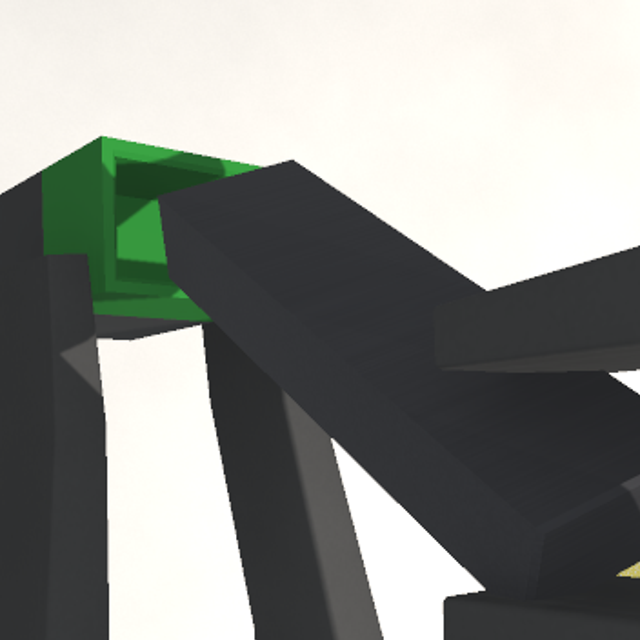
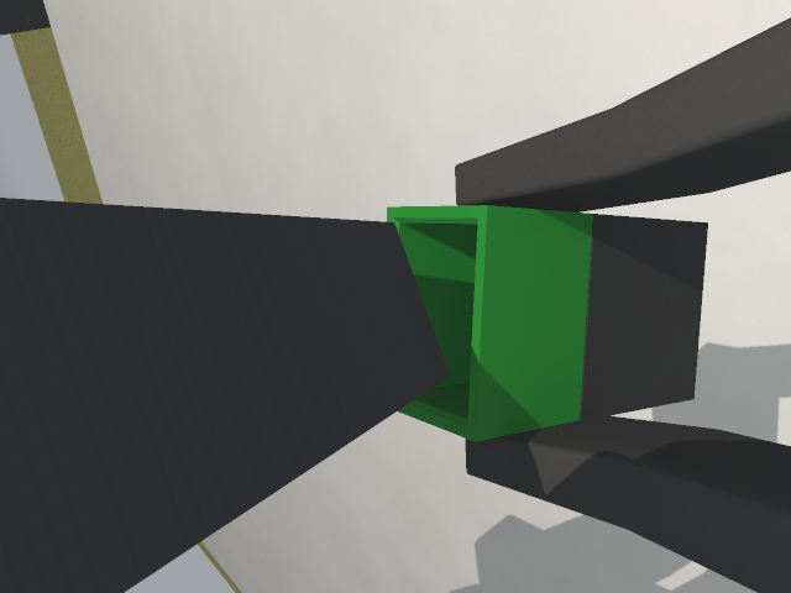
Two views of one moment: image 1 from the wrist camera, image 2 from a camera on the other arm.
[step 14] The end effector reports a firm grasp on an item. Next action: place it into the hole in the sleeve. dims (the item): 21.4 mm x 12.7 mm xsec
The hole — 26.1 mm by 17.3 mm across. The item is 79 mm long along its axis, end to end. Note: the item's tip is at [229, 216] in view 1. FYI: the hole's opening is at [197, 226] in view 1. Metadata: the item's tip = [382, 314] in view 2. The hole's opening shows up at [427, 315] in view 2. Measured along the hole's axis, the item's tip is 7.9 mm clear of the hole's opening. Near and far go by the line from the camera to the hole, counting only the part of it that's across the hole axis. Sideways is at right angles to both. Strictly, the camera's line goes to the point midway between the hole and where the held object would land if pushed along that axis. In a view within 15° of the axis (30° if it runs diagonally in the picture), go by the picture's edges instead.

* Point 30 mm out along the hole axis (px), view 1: [319, 181]
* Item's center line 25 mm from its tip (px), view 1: [318, 289]
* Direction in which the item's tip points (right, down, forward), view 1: [-0.55, -0.52, 0.66]
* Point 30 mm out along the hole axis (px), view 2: [226, 324]
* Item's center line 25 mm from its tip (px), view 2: [290, 339]
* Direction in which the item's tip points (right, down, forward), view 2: [0.35, -0.08, 0.93]
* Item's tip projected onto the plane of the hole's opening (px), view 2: [427, 312]
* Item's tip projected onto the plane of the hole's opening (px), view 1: [200, 226]

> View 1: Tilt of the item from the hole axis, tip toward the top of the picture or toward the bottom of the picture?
Up

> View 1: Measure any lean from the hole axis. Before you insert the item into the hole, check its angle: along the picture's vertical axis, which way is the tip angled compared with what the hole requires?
Up

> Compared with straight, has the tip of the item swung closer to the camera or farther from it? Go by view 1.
farther

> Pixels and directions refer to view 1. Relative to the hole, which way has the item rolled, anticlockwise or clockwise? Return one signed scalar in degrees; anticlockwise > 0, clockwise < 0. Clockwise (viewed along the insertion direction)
23

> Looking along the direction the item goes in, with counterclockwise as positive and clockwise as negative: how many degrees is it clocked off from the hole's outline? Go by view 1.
23°

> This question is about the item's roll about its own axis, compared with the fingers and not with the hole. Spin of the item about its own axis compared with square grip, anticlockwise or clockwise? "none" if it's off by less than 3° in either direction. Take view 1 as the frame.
Anticlockwise

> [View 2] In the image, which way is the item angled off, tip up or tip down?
Tip up

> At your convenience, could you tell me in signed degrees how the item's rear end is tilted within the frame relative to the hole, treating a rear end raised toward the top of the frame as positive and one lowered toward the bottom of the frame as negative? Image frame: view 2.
-5°
